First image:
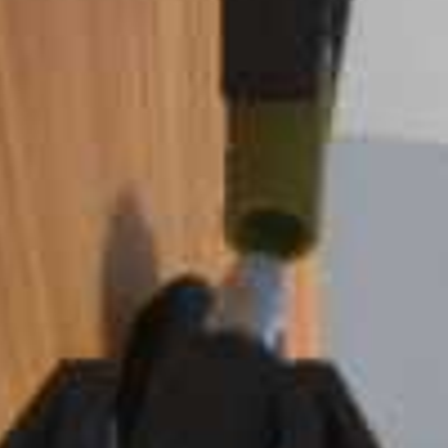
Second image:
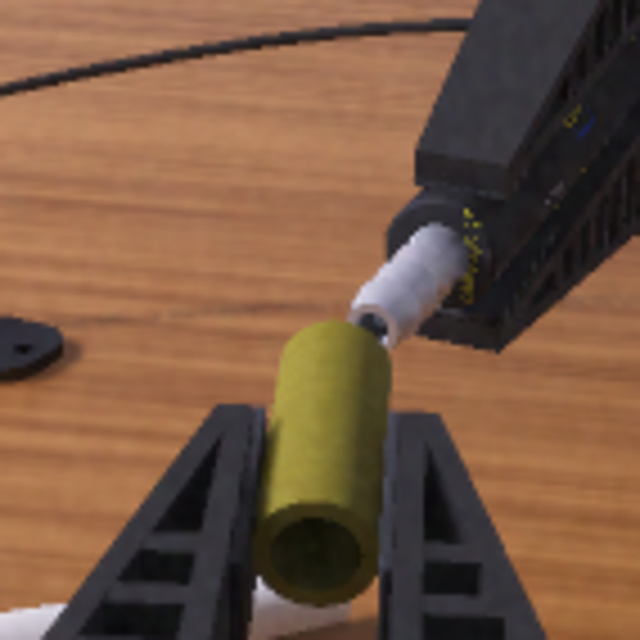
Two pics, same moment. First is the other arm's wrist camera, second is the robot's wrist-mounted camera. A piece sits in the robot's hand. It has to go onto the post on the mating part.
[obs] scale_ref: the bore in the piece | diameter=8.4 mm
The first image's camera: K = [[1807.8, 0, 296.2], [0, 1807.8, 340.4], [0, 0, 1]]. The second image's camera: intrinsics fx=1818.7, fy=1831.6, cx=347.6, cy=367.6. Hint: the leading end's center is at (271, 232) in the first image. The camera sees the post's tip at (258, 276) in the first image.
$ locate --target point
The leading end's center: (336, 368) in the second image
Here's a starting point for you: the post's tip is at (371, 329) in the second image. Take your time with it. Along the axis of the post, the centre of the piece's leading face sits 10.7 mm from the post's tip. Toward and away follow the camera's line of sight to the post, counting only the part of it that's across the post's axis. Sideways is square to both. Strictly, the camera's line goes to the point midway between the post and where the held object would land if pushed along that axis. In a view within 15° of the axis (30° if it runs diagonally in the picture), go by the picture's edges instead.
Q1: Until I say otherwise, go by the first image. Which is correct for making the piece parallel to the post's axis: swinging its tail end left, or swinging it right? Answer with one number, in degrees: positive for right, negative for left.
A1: +9

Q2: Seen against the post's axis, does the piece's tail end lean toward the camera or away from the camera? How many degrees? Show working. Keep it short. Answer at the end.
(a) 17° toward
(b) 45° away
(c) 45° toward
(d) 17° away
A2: Leading end at (271, 232)
20 mm back along its center line: (279, 117)
If it were straight, that would be at (293, 159)
The difference has a component of 40.3 px toward the camera
At about 7.1 px/mm, that's 40.3 / 7.1 = 5.7 mm
Its tail end leans asin(5.7 / 20) = 17° that way, so its leading end points away from the camera
Final answer: a
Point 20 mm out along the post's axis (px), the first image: (282, 196)
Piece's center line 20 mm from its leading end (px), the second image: (324, 474)
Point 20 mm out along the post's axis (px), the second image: (303, 404)
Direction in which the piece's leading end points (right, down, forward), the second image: [0.05, -0.51, 0.86]
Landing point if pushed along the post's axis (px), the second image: (371, 330)
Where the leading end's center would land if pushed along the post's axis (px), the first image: (257, 276)
